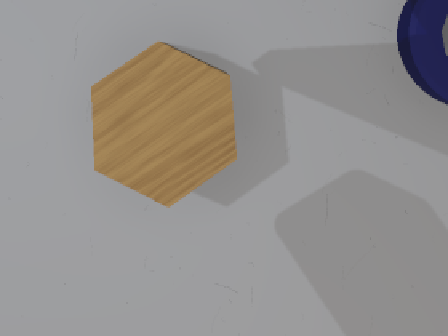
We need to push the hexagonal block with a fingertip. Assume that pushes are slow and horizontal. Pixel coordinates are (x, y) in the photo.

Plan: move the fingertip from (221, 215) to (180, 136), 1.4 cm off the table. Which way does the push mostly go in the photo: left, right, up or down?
up

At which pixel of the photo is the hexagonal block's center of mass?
(166, 116)

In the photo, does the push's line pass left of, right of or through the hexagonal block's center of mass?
Through it

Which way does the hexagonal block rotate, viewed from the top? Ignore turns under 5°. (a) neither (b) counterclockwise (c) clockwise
a
